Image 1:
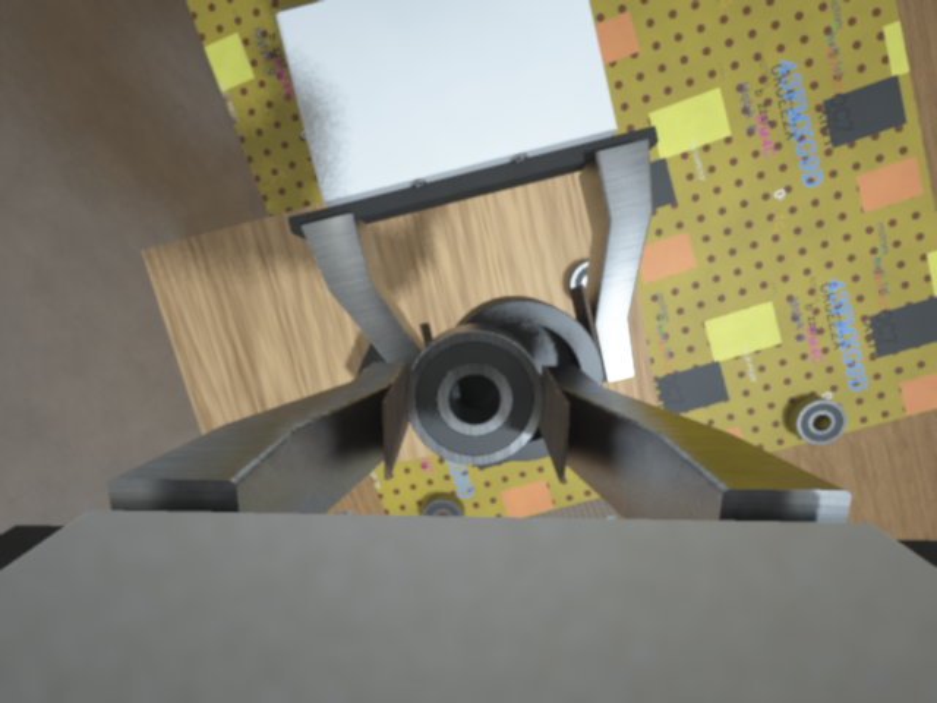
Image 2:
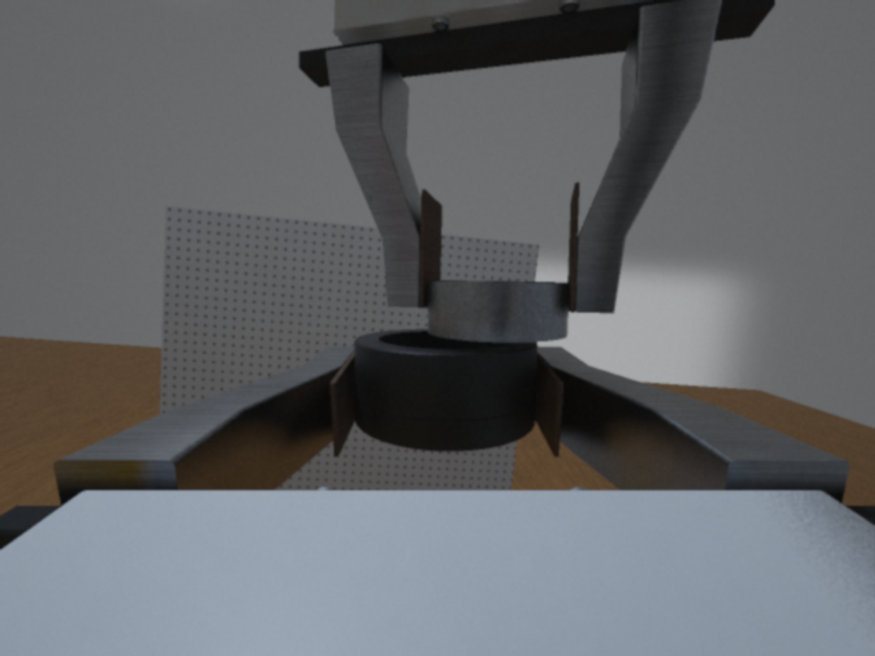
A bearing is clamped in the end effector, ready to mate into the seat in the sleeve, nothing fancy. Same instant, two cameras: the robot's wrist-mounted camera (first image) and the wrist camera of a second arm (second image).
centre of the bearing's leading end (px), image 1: (474, 385)
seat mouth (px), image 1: (520, 383)
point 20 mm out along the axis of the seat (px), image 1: (528, 402)
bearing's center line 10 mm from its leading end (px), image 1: (474, 394)
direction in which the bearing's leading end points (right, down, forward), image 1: [0.00, -0.16, 0.99]
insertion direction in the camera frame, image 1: [0.00, -0.16, 0.99]
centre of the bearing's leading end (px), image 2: (496, 332)
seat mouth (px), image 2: (445, 338)
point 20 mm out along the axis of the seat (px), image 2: (447, 271)
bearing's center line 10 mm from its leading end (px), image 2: (497, 298)
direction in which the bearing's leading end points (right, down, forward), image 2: [-0.01, 1.00, 0.08]
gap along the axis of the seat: 2.4 mm
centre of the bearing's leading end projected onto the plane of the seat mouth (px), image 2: (495, 340)
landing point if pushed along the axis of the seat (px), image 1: (474, 383)
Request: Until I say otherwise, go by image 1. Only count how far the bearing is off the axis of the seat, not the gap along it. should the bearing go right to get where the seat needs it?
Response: yes
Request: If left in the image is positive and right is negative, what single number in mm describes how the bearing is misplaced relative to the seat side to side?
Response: +14.6 mm
